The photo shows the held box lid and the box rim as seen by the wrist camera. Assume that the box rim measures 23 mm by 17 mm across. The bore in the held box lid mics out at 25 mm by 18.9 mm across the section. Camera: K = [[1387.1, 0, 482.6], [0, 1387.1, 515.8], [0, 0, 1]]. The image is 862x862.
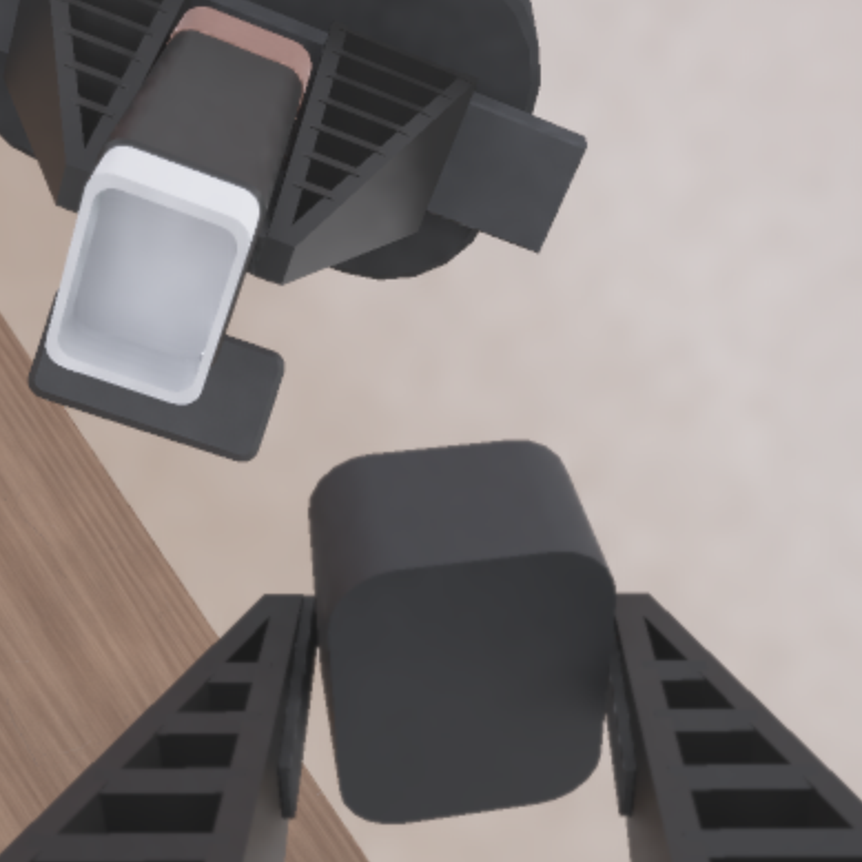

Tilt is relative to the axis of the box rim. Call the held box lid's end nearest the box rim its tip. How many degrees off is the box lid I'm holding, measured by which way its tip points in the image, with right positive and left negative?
-11°

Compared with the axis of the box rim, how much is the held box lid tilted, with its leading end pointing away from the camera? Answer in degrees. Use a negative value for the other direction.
-1

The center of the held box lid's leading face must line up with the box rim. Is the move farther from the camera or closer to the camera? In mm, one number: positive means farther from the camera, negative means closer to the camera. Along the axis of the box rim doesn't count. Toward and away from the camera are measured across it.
-6.0

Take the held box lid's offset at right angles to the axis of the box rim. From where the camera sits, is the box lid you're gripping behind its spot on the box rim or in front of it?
Behind

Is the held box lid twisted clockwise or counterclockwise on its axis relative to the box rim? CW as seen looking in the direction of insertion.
Counterclockwise

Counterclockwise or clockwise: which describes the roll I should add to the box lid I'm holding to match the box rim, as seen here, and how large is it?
Clockwise, 22°.

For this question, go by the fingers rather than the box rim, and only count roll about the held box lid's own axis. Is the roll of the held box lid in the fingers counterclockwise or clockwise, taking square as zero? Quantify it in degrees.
0°

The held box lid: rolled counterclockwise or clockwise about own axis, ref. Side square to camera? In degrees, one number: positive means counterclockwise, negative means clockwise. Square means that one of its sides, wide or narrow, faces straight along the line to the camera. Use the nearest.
-12

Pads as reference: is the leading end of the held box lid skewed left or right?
Left
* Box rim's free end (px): [145, 294]
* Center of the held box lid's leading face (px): [440, 576]
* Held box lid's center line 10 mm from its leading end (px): [460, 649]
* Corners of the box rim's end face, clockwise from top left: [90, 165], [256, 225], [195, 410], [40, 359]
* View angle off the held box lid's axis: 41°
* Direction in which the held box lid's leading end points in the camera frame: [-0.20, -0.60, 0.78]

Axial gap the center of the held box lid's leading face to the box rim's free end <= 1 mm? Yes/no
No
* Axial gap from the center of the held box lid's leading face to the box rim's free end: 30.9 mm
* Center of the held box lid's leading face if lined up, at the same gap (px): [78, 446]
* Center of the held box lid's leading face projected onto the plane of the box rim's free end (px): [442, 410]
